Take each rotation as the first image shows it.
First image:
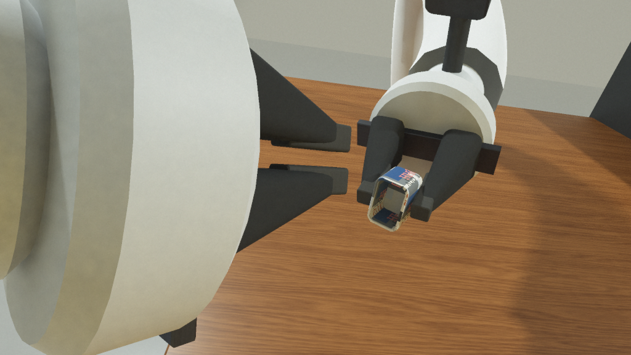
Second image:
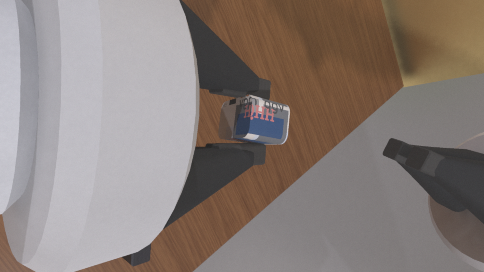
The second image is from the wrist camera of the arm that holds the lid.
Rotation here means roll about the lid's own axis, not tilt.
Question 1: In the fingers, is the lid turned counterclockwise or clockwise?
Clockwise

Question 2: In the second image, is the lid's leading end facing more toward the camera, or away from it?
Away
